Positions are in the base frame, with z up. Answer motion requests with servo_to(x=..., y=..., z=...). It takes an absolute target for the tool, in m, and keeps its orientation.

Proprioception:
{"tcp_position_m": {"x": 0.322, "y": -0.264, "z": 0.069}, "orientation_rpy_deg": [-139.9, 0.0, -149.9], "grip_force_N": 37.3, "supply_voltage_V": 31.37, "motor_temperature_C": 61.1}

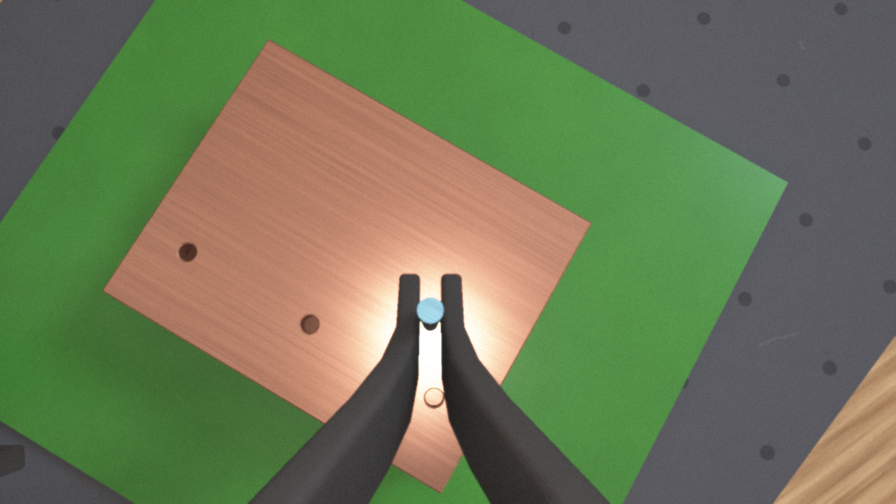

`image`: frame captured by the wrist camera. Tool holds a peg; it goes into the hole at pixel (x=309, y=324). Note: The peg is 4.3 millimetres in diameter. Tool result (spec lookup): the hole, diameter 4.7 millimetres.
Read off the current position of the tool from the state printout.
{"x": 0.322, "y": -0.264, "z": 0.069}
